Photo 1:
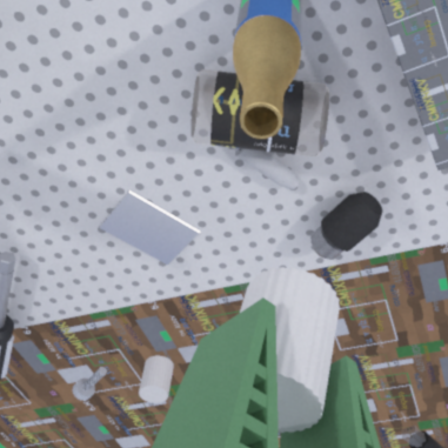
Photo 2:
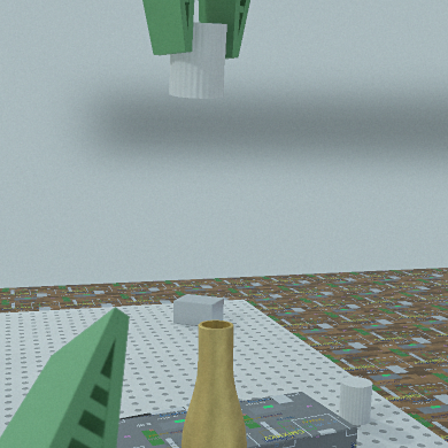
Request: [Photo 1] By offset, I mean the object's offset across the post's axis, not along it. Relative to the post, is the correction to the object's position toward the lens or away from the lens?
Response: Away from the lens
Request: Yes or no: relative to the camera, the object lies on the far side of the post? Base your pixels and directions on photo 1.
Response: No
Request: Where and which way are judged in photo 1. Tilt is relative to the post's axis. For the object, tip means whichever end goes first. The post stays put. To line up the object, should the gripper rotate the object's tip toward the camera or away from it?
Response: Rotate the tip 2° away from the camera.
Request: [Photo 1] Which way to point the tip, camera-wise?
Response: Away from the camera.
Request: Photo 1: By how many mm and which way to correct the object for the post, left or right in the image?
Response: 10.0 mm left
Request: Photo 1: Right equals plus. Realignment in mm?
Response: -10.0 mm
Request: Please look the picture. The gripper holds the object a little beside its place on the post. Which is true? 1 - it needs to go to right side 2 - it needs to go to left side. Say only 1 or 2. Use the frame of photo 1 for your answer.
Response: 2
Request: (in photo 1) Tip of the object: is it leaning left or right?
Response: Right.
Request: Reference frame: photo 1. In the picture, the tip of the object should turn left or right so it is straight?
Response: left
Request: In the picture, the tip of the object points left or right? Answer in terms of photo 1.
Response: right
